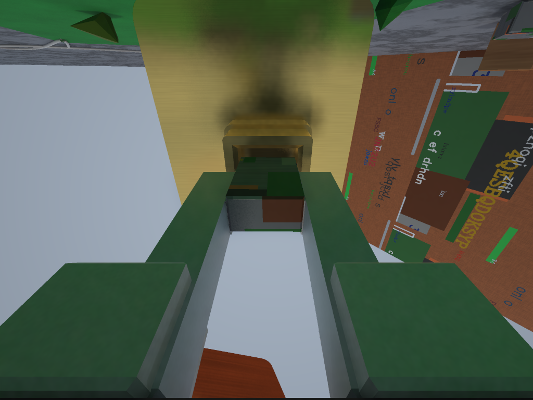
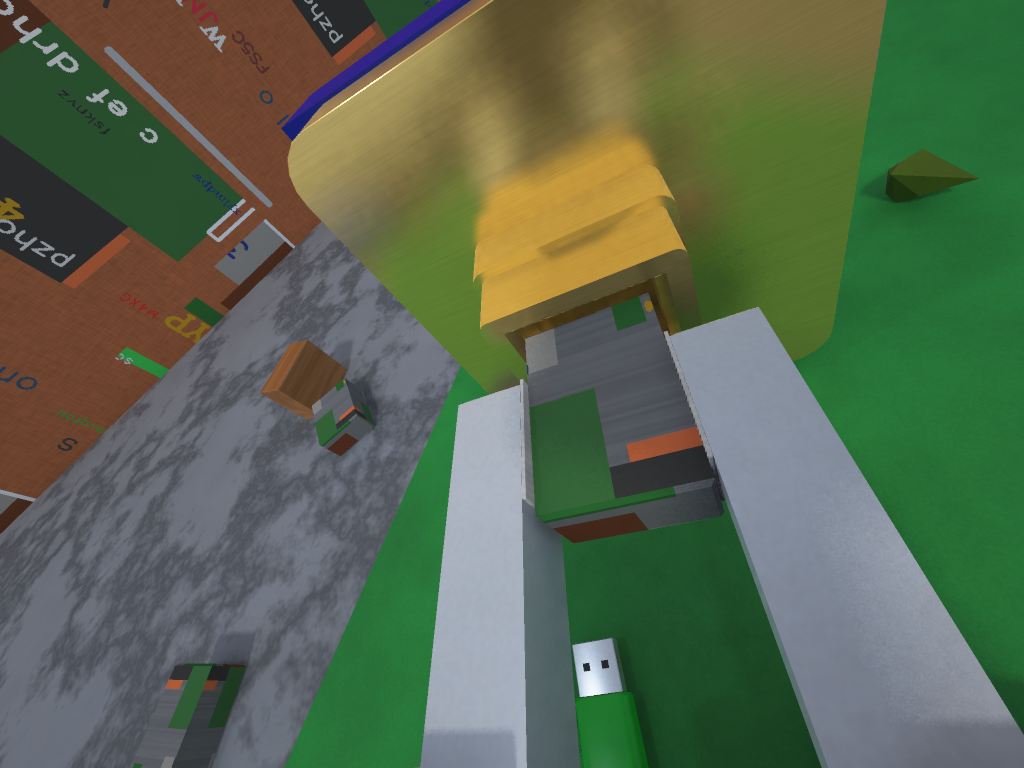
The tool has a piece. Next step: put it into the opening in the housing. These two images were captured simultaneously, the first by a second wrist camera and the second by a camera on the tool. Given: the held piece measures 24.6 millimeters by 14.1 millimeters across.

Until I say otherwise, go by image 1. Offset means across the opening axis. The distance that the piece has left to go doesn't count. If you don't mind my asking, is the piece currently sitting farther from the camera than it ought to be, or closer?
farther
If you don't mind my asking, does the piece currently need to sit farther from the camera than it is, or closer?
closer
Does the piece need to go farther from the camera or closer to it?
Closer to the camera, by 1.6 mm.
